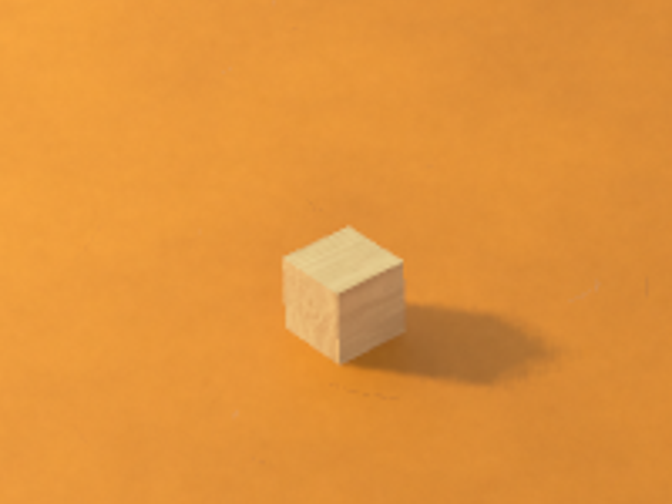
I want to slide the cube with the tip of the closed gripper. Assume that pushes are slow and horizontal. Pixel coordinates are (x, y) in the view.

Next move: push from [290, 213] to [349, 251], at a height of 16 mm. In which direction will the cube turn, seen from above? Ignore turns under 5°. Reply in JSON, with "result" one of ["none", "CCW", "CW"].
{"result": "CW"}
